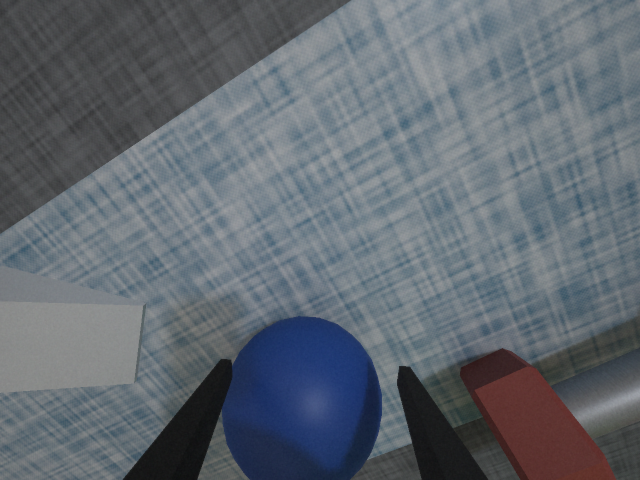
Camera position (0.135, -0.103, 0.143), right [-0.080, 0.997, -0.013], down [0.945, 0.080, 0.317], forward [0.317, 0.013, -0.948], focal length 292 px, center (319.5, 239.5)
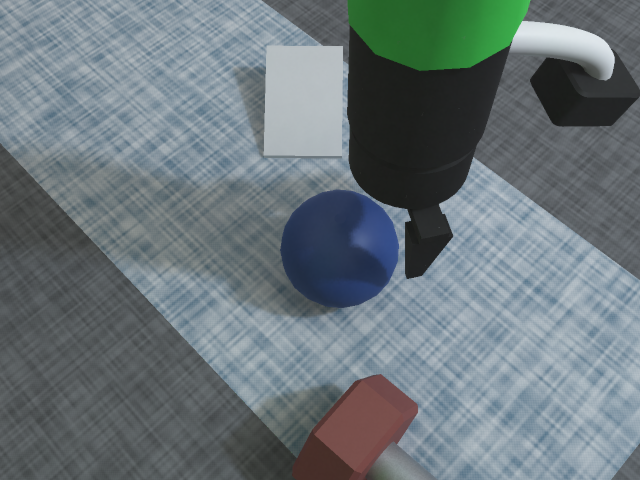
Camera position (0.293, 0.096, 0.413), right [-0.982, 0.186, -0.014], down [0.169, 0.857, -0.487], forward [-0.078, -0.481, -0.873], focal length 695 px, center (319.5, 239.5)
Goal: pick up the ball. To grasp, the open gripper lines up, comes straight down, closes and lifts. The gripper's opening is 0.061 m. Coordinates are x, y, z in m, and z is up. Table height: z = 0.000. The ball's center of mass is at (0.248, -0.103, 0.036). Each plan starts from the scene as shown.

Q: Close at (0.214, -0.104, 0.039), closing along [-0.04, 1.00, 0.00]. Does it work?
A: No.

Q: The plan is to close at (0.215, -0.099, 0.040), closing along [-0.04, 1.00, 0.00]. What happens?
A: A finger catches its edge, and pushes it aside.
